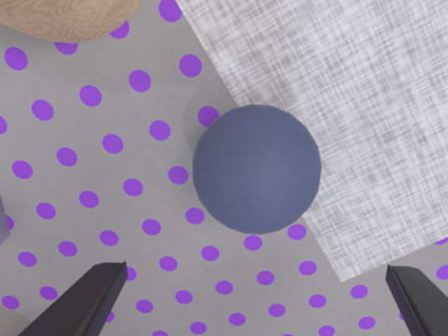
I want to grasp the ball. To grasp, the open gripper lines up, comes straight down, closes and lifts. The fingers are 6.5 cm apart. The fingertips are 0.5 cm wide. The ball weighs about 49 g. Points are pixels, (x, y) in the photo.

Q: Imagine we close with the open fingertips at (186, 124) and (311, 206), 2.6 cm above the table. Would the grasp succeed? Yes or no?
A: Yes
